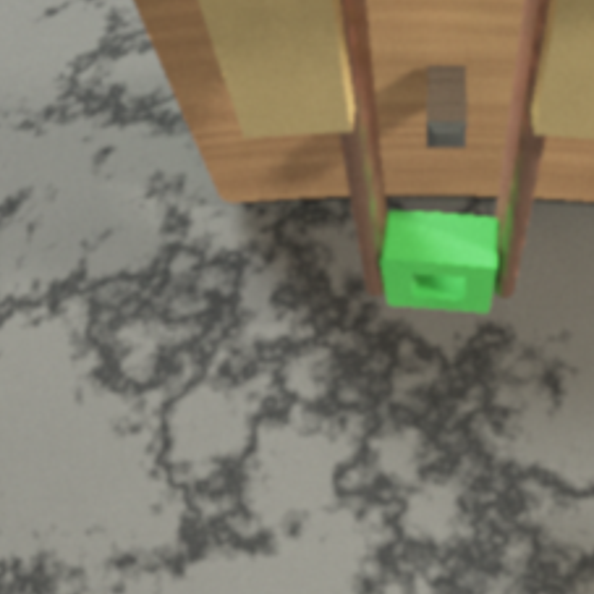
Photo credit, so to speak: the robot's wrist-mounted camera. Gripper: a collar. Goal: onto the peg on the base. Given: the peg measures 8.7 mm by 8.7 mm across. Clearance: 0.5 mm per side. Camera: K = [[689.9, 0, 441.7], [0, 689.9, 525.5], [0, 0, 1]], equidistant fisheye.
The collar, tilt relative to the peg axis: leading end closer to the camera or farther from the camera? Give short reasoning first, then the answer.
If it were straight, the collar would be seen about 55° from end-on
It's seen about 61° from end-on
Its rear end leans 61 - 55 = 6° farther from the camera, so its leading end points closer to the camera
Final answer: Closer
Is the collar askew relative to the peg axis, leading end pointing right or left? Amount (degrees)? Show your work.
Leading end at (443, 240)
10 mm back along its center line: (438, 286)
If it were straight, that would be at (442, 284)
The difference has a component of 4.1 px left
At about 5.44 px/mm, that's 4.1 / 5.44 = 0.8 mm
Its rear end leans asin(0.8 / 10) = 5° that way, so its leading end points right
Final answer: Right, 5 degrees
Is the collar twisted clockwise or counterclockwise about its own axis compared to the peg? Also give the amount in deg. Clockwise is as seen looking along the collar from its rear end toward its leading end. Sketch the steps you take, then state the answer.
Across its leading end, its midline runs from (390, 236) to (495, 244)
Matched to the peg, that would run from (390, 237) to (495, 244)
So it's rolled about 1° clockwise
Final answer: Clockwise, 1 degree
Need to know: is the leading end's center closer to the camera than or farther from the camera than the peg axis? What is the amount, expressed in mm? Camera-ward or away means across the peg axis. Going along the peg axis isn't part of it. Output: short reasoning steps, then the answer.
Leading end at (443, 240), peg at (446, 140)
Gap along the axis ≈ 31.8 mm
Pushed straight on, it lands at (444, 123)
Its miss has a component of 17.5 px closer to the camera
Scale that way ≈ 3.04 px/mm
Offset = 17.5 / 3.04 = 5.8 mm
Final answer: Closer, 5.8 mm
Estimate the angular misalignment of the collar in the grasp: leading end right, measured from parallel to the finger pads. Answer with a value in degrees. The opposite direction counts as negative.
+4
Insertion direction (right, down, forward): [0.01, -0.98, 0.19]
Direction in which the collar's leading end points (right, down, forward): [0.09, -0.99, 0.10]
